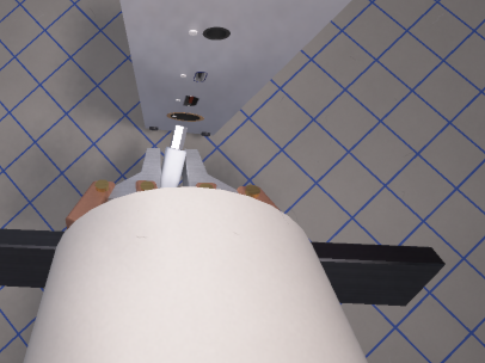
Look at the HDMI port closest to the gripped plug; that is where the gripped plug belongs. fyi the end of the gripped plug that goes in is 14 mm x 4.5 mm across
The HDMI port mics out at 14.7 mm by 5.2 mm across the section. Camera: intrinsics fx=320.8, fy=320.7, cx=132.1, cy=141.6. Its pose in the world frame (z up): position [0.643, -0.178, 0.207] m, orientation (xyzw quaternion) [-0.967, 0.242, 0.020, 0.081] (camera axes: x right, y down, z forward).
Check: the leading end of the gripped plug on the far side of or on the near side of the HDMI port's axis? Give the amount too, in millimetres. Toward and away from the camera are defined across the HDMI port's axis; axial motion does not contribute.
2.2 mm to the near side

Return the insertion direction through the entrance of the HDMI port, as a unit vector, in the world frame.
[0.57, 0.82, 0.00]

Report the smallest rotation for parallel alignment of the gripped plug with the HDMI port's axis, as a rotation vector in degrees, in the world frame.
[-7, 5, 6]

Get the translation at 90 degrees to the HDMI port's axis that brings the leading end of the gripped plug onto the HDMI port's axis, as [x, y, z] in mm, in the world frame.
[2.6, -1.8, -2.0]

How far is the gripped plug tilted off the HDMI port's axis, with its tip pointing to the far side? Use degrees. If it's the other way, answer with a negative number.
-8

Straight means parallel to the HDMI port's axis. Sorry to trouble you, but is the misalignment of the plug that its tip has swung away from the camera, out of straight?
No
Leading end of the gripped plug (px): (180, 126)
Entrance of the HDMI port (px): (191, 101)
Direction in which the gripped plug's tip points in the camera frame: [0.22, -0.98, -0.03]
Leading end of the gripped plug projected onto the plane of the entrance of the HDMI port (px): (183, 99)
